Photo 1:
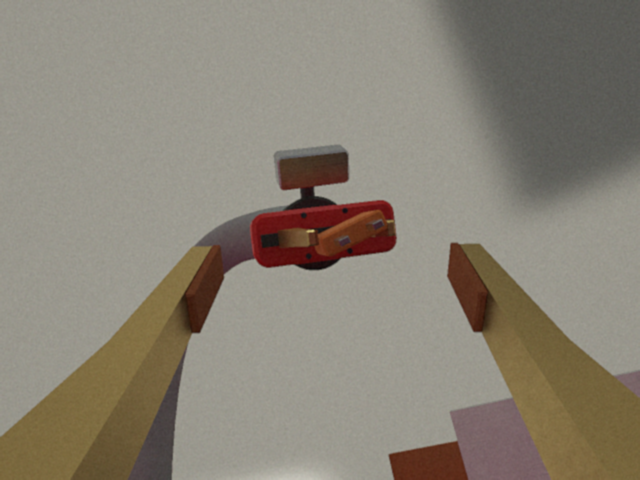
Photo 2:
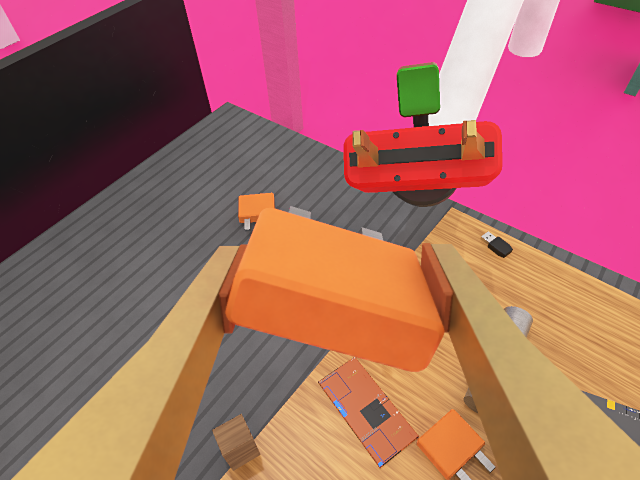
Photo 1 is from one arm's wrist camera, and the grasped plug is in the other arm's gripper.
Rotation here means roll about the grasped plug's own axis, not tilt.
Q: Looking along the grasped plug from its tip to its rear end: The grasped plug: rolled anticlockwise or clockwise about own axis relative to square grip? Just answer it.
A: anticlockwise
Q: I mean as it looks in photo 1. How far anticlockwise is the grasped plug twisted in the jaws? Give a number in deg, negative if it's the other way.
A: +19
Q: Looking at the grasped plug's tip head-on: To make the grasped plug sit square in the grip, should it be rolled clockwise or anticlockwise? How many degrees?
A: clockwise, 19°
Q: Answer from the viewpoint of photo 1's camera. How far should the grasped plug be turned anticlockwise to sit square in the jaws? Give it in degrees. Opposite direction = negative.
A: -19
